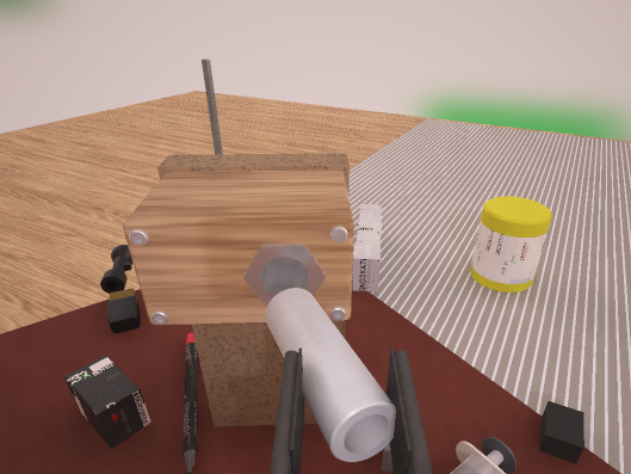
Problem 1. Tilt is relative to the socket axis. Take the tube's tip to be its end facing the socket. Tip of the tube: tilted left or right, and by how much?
Left by 19.8°

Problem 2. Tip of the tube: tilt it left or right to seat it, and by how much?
Right by 19.8°

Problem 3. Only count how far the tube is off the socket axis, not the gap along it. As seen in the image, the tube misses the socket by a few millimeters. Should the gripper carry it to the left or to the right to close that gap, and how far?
To the left, 3.1 mm

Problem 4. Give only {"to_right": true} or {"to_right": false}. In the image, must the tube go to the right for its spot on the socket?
{"to_right": false}

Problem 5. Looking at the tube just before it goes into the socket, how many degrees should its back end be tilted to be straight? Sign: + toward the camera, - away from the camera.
-7.1°

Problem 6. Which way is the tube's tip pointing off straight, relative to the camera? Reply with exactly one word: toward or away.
away

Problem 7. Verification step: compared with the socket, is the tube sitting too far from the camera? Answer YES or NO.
NO
